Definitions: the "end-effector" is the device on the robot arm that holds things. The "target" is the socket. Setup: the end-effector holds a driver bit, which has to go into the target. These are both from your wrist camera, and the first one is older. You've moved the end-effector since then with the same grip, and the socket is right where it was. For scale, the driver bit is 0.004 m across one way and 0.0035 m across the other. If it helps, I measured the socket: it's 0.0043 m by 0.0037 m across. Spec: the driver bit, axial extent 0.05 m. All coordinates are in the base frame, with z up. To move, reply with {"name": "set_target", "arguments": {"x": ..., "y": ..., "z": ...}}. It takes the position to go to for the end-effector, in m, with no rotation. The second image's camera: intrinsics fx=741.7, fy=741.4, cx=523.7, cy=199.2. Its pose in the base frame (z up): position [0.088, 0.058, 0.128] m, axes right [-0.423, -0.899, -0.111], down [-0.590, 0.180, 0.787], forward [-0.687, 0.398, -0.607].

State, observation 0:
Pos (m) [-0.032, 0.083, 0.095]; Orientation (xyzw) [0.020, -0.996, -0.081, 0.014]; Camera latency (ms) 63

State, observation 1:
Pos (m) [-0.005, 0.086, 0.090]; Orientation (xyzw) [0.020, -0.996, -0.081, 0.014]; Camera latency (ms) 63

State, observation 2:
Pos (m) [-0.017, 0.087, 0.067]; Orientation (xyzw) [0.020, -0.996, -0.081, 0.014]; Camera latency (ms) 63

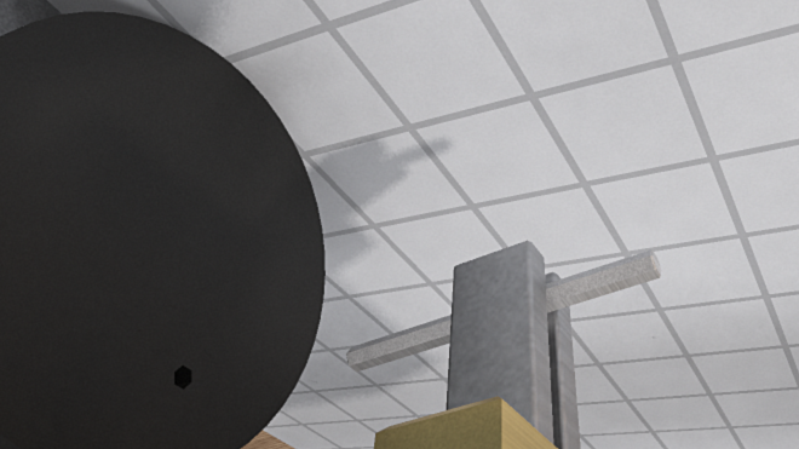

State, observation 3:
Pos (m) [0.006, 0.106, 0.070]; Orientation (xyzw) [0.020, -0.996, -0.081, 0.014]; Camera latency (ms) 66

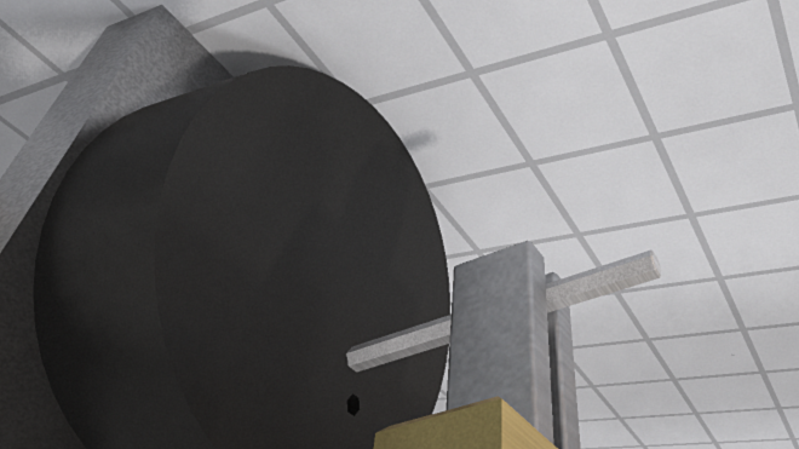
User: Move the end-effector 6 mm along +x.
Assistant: {"name": "set_target", "arguments": {"x": 0.012, "y": 0.106, "z": 0.070}}

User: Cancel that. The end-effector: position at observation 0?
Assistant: [-0.032, 0.083, 0.095]
